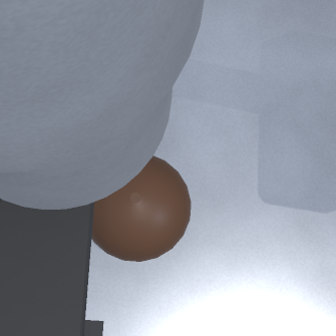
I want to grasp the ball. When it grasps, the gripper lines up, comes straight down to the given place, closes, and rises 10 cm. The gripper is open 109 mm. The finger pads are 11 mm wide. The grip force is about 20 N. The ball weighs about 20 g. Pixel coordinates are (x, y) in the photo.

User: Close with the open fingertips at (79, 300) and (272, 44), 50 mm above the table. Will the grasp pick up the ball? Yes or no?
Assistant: No
